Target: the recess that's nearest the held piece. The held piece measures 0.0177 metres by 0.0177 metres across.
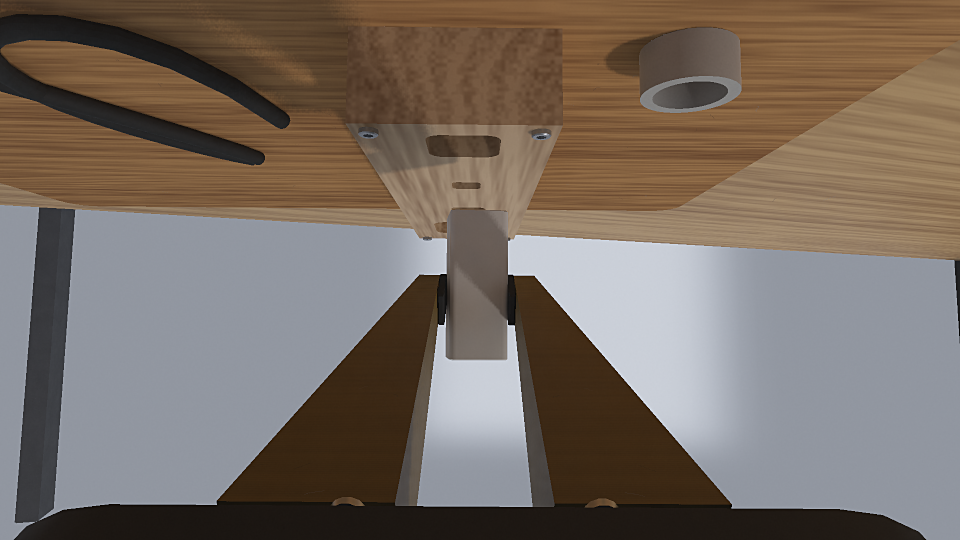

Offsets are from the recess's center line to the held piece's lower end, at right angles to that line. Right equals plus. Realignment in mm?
-4.4 mm
